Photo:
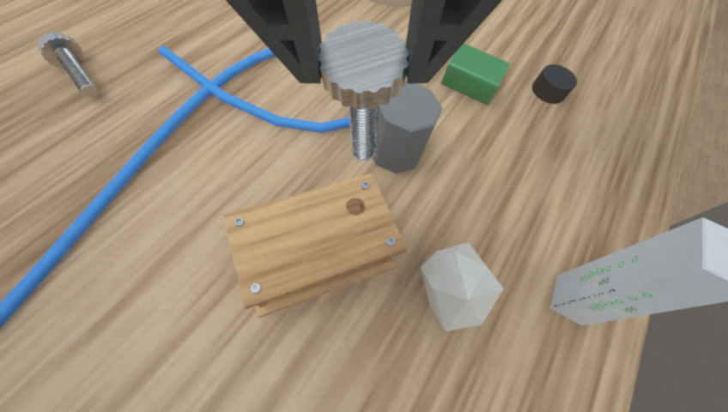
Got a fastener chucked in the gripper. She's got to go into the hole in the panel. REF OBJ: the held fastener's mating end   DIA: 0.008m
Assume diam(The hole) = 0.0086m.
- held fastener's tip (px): (363, 151)
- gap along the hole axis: 41 mm
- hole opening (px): (355, 206)
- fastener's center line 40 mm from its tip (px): (363, 60)

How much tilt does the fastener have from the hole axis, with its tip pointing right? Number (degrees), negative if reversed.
5.0

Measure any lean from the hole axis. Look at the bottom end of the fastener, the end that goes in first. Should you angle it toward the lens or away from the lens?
toward

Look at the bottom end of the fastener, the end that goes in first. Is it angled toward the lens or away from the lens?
away
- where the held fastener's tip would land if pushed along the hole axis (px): (353, 206)
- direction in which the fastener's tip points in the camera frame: [0.00, 0.32, 0.95]
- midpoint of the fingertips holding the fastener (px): (363, 65)
